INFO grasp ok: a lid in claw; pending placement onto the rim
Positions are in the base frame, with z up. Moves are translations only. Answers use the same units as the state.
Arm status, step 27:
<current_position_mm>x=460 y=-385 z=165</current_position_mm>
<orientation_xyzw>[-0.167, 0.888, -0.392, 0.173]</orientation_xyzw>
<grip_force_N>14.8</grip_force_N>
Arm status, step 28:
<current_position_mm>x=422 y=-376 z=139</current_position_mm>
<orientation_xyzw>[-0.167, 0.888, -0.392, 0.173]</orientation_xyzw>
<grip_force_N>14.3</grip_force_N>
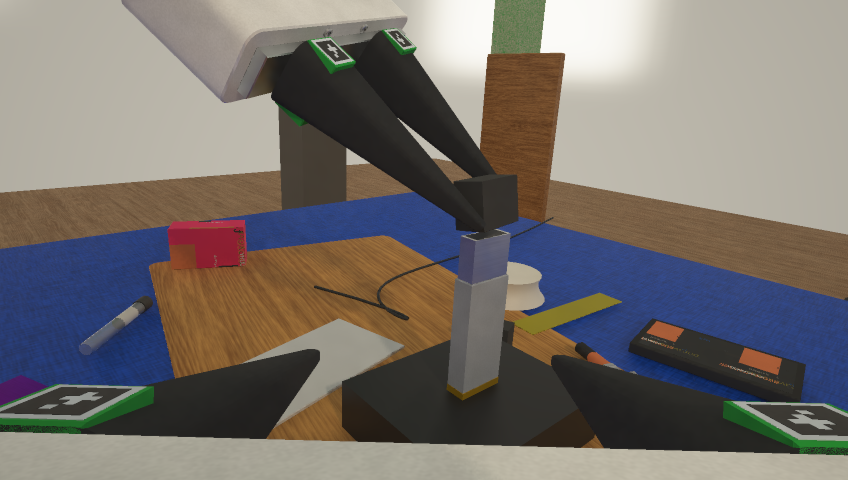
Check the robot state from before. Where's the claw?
x=422 y=-376 z=139
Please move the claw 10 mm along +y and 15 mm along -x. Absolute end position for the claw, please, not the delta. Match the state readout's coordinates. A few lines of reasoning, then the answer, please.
Now at x=422 y=-376 z=139
Move by x=-15 y=10 z=0
x: 422 - 15 = 407
y: -376 + 10 = -366
z: 139 + 0 = 139
So: x=407 y=-366 z=139
